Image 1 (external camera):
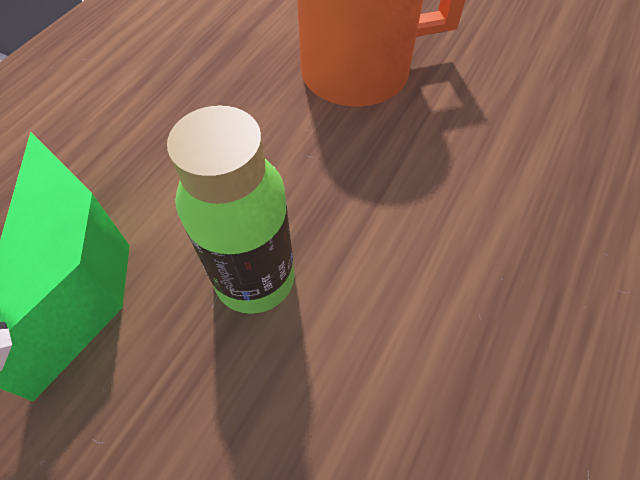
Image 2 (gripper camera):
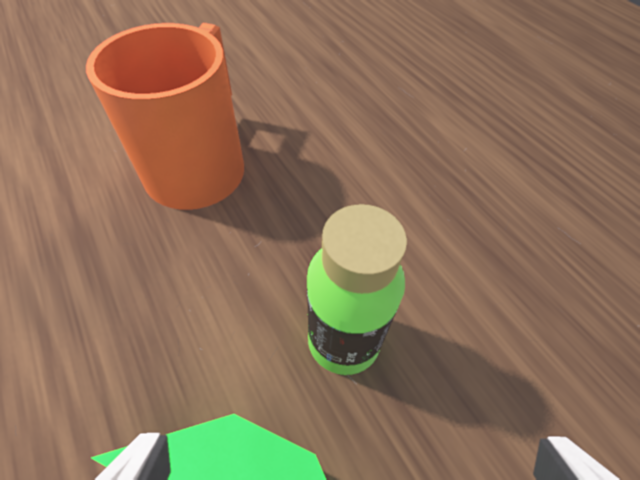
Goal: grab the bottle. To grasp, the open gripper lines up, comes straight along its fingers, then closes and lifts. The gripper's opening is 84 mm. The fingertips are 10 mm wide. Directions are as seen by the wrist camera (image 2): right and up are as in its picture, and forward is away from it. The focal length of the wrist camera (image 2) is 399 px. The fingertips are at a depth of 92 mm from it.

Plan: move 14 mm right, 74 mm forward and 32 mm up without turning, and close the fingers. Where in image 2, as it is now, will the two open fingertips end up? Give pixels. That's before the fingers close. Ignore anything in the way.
(272, 281) and (473, 284)

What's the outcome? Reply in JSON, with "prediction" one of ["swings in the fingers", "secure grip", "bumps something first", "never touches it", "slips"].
{"prediction": "secure grip"}
